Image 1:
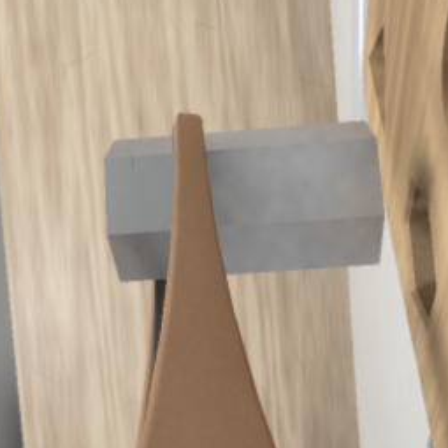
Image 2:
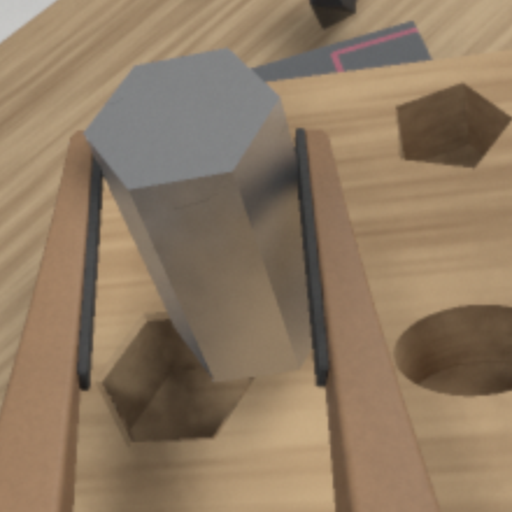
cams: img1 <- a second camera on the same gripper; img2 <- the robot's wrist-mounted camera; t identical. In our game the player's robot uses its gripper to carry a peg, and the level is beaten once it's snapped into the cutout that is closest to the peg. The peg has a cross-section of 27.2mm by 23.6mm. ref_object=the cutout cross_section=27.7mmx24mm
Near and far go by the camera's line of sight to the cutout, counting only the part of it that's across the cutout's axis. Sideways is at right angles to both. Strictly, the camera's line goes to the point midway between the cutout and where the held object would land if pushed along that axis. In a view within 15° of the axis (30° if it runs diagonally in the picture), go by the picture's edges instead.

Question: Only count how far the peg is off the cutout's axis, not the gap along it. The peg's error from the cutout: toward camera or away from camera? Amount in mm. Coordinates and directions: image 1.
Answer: Toward camera, 10.3 mm.
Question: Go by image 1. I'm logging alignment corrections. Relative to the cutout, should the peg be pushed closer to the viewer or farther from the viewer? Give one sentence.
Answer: It should be pushed farther from the viewer.
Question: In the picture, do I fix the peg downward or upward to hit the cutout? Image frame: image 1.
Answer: Fix it downward in the picture.
